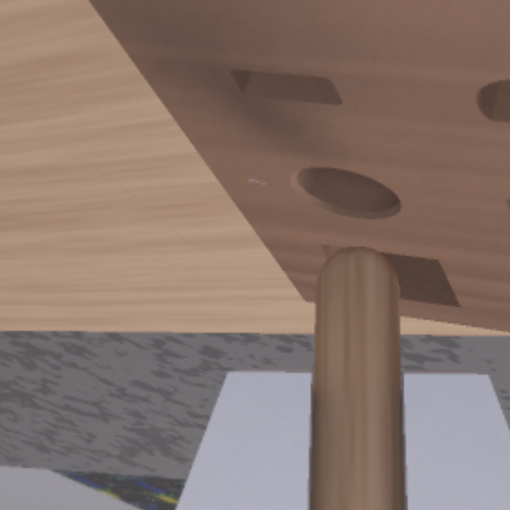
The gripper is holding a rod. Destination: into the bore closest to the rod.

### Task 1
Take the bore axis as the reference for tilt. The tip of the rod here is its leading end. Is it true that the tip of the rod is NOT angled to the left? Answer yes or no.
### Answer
no

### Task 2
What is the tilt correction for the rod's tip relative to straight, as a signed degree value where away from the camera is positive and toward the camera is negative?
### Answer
-15.3°

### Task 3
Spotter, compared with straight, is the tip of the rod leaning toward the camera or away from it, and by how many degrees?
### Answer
Away from the camera, 15.3°

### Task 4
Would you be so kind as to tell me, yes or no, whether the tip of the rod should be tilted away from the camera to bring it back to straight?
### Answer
No

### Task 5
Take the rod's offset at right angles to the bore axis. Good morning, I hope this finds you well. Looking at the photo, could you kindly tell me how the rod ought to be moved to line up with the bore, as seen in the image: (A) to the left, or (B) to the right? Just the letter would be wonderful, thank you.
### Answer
A

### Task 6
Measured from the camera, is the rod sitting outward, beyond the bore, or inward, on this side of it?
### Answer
Inward
